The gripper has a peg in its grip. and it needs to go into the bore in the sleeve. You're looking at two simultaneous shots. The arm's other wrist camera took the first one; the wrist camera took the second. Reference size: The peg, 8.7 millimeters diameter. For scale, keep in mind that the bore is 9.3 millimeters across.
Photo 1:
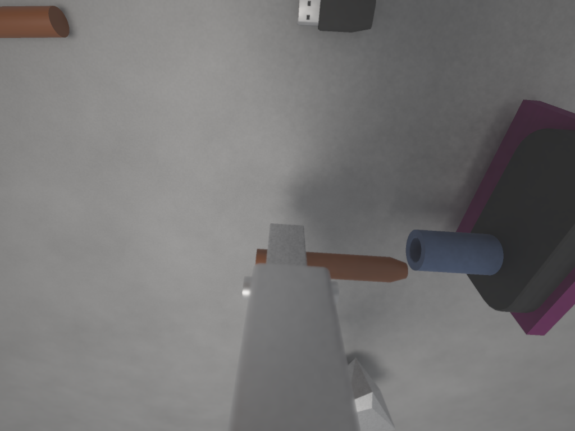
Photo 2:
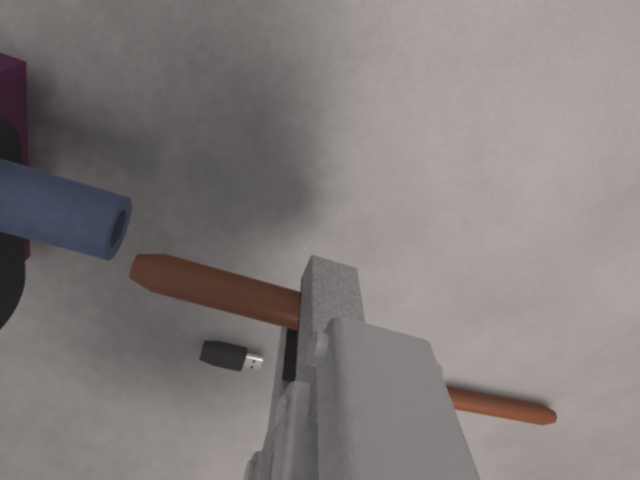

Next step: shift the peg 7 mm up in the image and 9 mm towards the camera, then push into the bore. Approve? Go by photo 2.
Not yet. That move goes the wrong way. Shift the peg 7 mm up in the image and 9 mm away from the camera. Then slide it straight in.
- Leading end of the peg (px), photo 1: [404, 270]
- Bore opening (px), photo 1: [414, 249]
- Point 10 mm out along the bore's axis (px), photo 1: [388, 248]
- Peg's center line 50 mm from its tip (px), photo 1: [259, 261]
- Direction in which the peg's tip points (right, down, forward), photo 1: [1.00, 0.07, 0.03]
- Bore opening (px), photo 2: [118, 228]
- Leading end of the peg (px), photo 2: [134, 266]
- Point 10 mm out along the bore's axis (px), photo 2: [162, 241]
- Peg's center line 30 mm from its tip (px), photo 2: [269, 302]
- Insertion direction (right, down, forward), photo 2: [-0.94, -0.29, -0.18]
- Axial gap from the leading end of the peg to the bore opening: 7 mm
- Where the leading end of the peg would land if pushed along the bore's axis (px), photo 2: [98, 256]
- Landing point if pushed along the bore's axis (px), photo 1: [425, 271]
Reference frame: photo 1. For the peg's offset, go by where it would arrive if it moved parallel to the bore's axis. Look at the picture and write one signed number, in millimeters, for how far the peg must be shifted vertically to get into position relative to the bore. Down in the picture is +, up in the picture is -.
-8 mm
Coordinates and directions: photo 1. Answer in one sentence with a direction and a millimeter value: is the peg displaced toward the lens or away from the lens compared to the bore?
It is displaced 8 mm toward the lens.
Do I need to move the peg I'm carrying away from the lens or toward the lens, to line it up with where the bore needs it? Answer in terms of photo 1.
I need to move it away from the lens.
